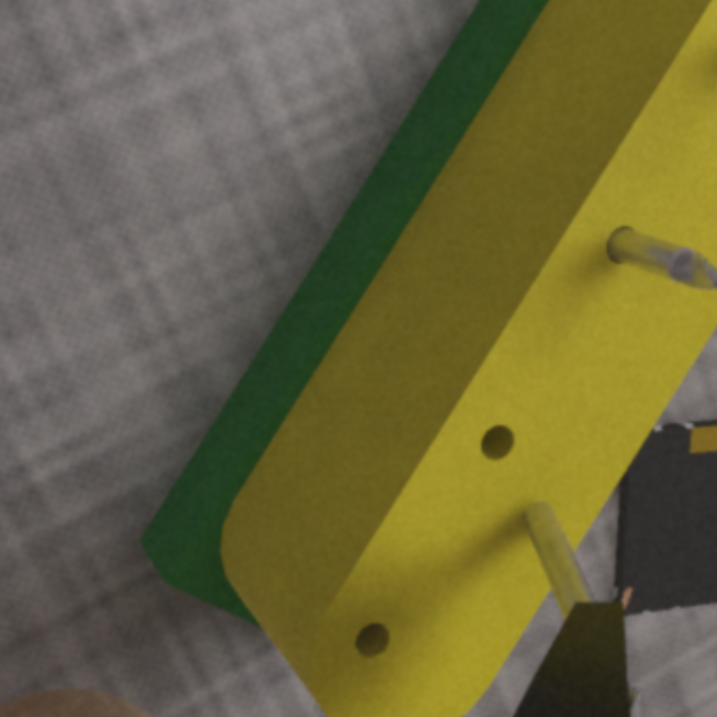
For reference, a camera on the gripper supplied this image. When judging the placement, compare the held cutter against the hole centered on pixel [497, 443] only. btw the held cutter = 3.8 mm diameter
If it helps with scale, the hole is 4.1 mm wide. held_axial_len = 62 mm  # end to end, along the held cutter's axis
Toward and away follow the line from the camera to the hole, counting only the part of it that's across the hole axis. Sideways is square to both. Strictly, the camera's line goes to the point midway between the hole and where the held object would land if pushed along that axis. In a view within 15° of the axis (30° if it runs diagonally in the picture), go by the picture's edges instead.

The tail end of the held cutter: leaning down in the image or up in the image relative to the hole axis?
Down
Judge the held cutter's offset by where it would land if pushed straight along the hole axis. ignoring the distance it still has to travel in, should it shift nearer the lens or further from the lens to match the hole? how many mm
nearer the lens, 10 mm
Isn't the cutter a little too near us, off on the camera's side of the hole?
No
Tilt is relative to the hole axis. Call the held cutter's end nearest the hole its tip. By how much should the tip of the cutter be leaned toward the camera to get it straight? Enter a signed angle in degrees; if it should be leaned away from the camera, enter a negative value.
9°
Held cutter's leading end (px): [537, 514]
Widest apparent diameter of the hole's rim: 37 px
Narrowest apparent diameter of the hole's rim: 30 px
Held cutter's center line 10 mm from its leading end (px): [556, 557]
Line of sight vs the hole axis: 33°
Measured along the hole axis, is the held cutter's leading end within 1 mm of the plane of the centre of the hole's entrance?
Yes
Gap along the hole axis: 0.001 m
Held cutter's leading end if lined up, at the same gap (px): [500, 444]
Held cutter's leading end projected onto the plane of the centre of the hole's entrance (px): [535, 512]
